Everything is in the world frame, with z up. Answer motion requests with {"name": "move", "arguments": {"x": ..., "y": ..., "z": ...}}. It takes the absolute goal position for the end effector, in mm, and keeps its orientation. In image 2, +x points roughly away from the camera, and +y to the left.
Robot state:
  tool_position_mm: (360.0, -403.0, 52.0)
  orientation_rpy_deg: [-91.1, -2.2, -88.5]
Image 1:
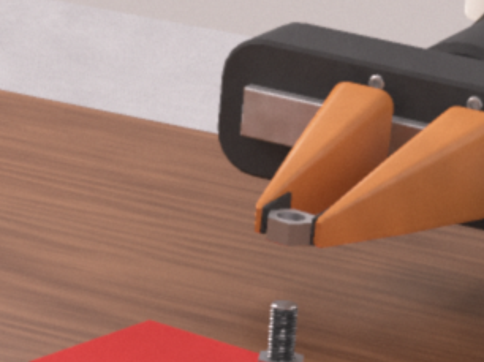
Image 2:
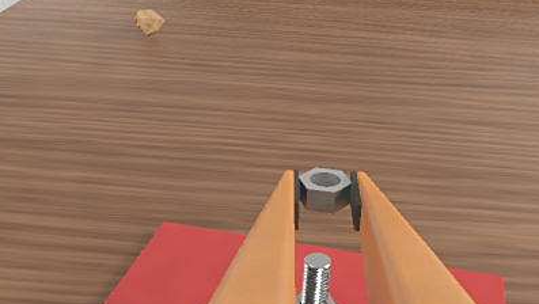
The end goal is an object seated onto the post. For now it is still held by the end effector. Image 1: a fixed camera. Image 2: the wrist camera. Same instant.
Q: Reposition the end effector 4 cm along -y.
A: {"name": "move", "arguments": {"x": 360.0, "y": -443.0, "z": 52.0}}
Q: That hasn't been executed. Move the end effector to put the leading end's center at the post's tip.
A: {"name": "move", "arguments": {"x": 359.9, "y": -403.0, "z": 32.5}}
